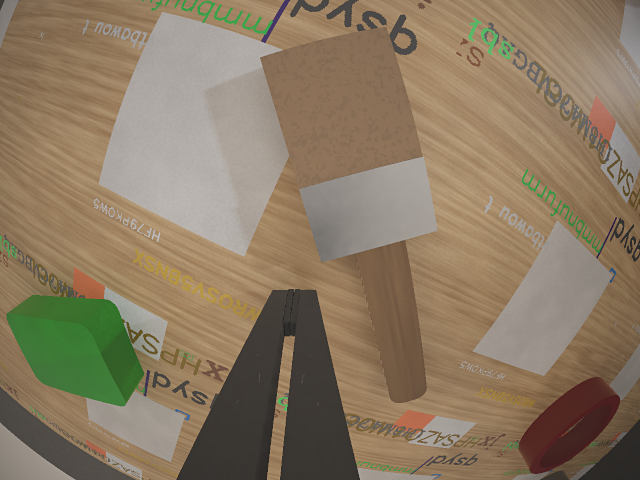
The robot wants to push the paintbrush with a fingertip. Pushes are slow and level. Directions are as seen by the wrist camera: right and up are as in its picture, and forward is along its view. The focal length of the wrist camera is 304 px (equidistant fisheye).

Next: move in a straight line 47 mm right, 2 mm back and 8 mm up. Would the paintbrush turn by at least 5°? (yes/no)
yes

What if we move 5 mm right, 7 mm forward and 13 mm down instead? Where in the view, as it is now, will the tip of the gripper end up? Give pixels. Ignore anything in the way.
(309, 323)
